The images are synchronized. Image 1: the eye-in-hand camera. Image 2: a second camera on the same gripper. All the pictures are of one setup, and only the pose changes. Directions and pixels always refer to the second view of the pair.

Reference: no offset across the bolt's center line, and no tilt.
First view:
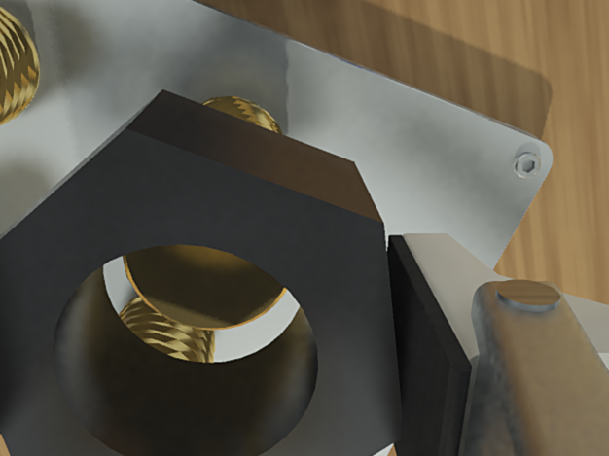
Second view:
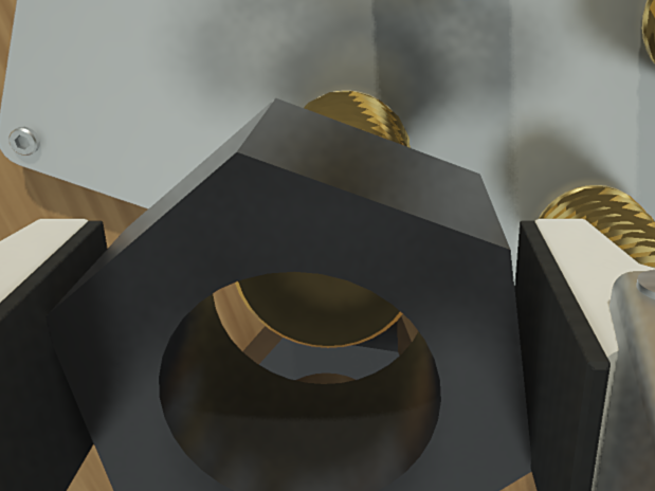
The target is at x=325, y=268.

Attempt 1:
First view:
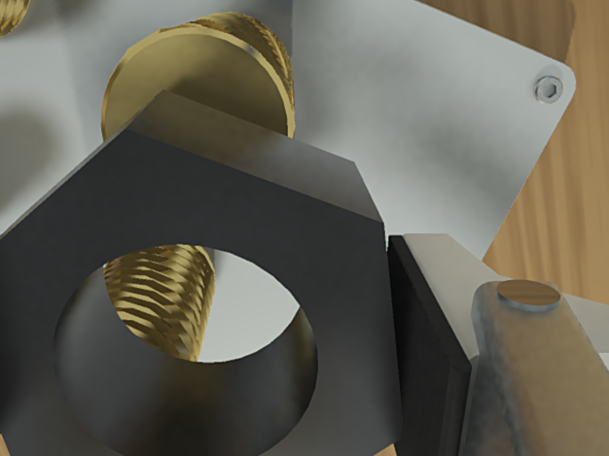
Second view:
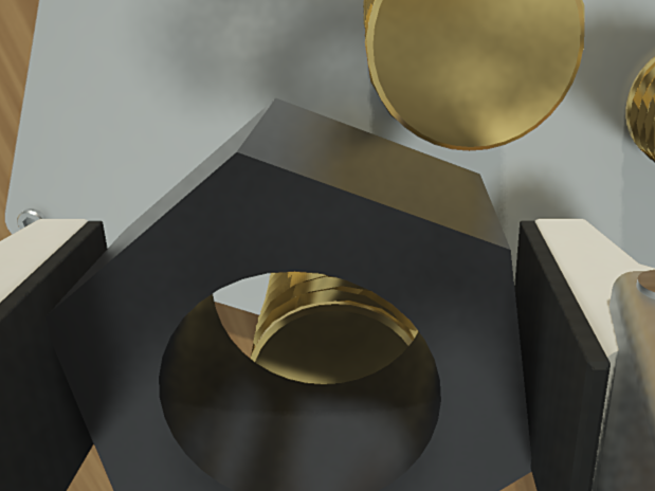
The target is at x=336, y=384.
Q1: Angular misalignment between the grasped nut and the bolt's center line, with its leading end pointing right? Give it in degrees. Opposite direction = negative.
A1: 1.7
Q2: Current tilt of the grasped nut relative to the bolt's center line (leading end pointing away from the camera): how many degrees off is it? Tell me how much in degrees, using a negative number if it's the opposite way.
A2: 0.7
